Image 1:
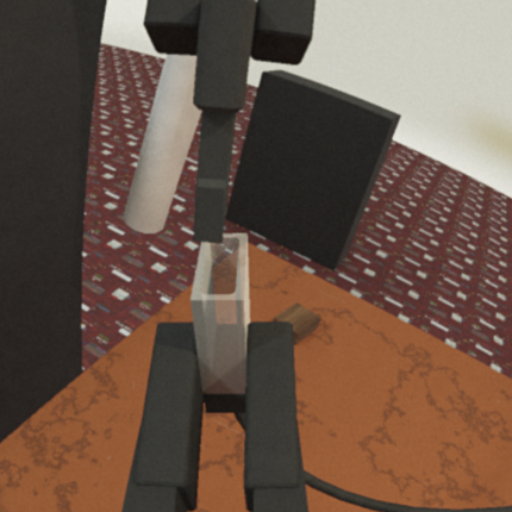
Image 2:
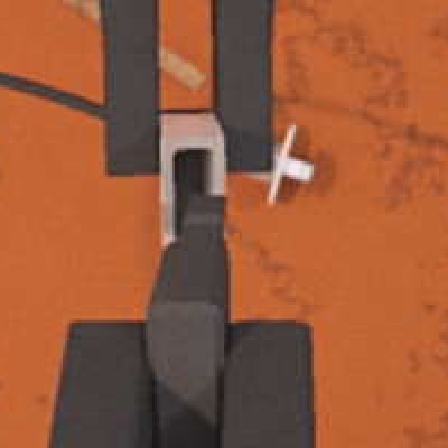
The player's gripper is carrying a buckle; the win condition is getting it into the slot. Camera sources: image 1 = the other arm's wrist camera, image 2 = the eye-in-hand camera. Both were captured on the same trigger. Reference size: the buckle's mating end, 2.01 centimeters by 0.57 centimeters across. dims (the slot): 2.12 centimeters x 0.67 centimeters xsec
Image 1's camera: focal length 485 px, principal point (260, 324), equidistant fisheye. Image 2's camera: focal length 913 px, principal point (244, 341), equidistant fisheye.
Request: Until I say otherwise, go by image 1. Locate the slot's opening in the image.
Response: (221, 263)
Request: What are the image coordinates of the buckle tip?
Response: (211, 223)
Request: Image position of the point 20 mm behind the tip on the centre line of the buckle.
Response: (219, 129)
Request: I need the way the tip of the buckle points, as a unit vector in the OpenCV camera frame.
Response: [-0.12, 0.81, 0.58]
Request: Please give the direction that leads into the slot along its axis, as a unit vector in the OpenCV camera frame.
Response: [0.01, 0.76, 0.65]
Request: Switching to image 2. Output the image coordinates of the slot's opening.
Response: (194, 211)
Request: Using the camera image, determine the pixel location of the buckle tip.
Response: (209, 249)
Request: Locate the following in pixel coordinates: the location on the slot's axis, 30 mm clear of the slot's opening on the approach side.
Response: (205, 268)
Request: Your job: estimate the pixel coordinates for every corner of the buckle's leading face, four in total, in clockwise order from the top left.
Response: (190, 194), (226, 194), (228, 300), (193, 300)
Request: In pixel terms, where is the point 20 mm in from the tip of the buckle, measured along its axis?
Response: (201, 304)
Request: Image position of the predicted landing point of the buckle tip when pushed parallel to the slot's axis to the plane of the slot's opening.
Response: (206, 236)
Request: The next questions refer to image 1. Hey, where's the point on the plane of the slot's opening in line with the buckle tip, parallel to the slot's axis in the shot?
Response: (213, 252)
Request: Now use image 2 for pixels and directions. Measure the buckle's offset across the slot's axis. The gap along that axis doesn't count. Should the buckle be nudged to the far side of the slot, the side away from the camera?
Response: No
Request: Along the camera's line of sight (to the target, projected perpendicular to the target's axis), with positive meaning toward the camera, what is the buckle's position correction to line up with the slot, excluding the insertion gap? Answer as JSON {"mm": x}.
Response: {"mm": 4.6}
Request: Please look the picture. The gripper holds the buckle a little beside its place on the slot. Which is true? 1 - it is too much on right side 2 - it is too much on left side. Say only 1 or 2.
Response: 1
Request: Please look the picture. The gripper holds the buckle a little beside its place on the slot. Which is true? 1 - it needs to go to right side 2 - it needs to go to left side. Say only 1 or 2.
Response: 2
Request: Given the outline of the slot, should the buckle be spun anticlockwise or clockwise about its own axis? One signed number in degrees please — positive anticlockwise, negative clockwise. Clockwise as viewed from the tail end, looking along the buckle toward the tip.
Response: -0.7
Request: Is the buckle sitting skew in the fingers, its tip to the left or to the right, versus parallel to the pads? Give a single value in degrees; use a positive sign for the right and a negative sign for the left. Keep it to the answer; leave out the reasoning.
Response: 0.0
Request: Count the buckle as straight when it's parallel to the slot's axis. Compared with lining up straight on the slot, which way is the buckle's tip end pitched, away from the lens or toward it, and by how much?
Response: Toward the lens, 4.0°
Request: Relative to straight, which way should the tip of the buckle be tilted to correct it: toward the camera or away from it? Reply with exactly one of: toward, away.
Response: away
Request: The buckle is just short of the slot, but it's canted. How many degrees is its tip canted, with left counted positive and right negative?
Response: -7.9°
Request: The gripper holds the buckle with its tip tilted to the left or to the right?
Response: The tip is tilted to the right.
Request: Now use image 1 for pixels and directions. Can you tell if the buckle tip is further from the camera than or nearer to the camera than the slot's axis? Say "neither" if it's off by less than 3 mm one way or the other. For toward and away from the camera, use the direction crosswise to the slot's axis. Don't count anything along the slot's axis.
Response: Further
